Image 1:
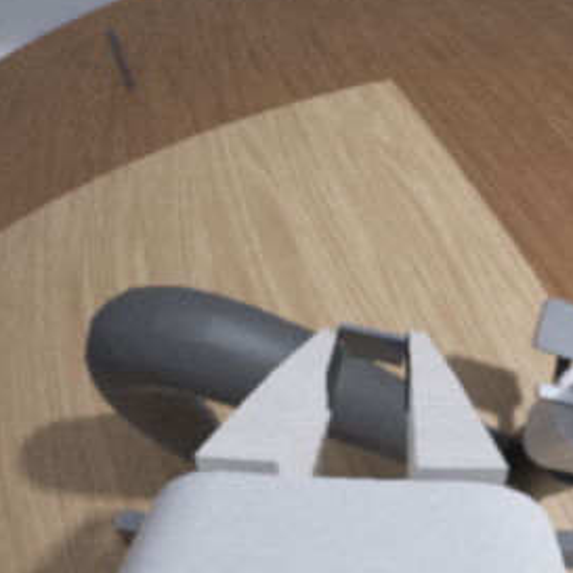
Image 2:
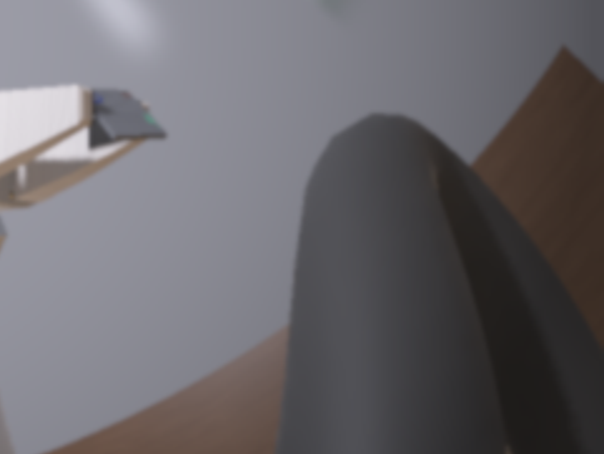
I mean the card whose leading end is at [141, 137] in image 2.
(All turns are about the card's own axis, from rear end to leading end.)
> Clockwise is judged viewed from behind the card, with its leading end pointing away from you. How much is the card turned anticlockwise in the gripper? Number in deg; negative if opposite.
-11
